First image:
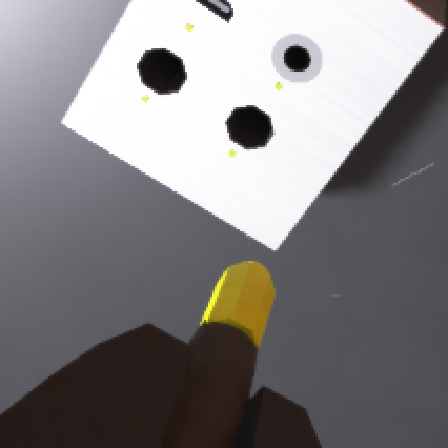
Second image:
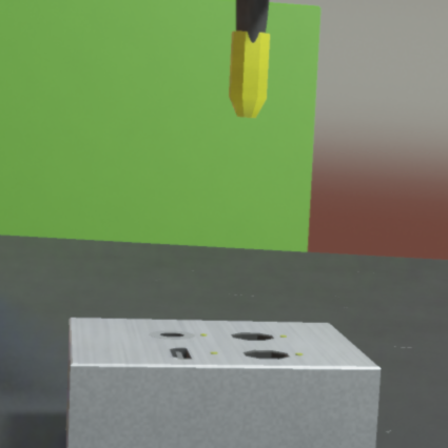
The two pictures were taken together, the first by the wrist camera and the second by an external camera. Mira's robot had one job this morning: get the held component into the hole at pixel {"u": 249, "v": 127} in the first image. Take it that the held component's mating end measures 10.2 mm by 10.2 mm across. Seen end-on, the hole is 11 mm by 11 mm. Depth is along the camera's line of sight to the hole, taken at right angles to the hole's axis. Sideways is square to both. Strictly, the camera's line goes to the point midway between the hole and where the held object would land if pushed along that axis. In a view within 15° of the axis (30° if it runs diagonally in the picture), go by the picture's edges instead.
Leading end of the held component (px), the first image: (252, 271)
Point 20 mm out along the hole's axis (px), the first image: (233, 160)
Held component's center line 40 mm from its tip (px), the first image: (204, 406)
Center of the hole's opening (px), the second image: (252, 336)
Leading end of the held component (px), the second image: (246, 117)
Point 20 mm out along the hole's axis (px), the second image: (256, 266)
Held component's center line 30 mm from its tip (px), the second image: (251, 10)
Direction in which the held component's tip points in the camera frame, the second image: [-0.07, 0.99, 0.15]
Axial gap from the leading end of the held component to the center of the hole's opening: 0.0613 m
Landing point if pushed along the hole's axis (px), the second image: (236, 328)
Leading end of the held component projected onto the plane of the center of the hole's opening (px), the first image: (297, 145)
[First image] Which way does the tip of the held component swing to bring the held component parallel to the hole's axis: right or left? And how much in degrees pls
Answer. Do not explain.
0 deg
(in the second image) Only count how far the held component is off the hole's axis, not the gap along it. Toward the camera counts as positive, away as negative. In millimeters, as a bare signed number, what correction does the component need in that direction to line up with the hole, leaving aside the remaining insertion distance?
11.8
